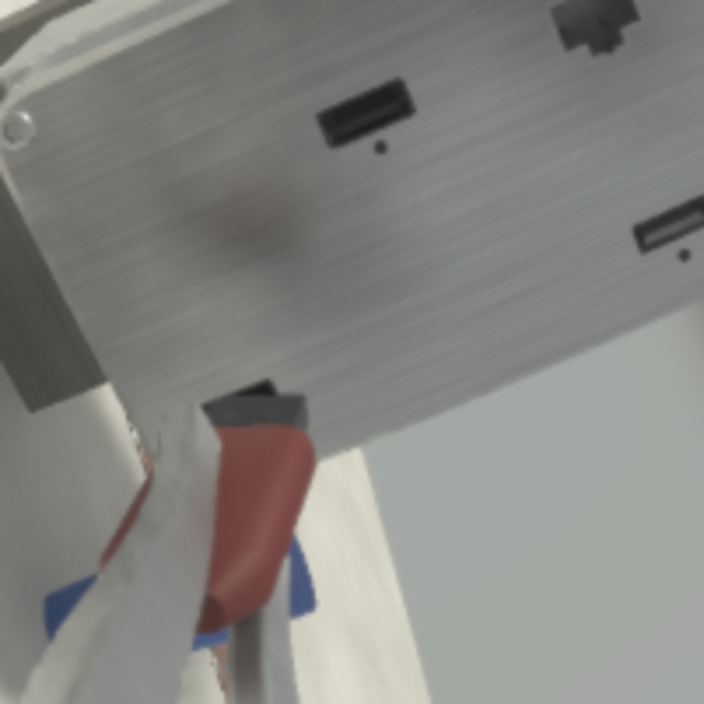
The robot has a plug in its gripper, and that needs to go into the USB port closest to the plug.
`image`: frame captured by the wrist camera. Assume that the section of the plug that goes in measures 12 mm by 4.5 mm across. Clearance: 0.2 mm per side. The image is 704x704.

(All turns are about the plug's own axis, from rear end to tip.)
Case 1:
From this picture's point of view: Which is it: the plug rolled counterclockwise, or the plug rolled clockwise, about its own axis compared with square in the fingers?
clockwise
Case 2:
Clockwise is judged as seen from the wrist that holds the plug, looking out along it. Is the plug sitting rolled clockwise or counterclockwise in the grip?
clockwise
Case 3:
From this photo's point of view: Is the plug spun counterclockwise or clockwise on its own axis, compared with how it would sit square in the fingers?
clockwise
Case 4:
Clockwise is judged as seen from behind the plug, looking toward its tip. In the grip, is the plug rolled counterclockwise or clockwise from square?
clockwise
